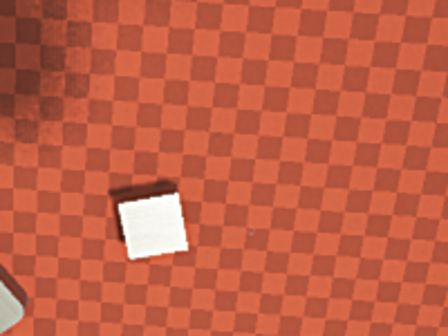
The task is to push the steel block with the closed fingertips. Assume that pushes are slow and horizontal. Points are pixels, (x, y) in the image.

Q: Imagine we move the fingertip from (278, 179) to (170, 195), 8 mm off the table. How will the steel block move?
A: It slides, and turns counterclockwise by about 15° (seen from above).

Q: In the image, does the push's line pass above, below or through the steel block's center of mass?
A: Above it

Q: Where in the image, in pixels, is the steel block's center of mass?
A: (153, 220)
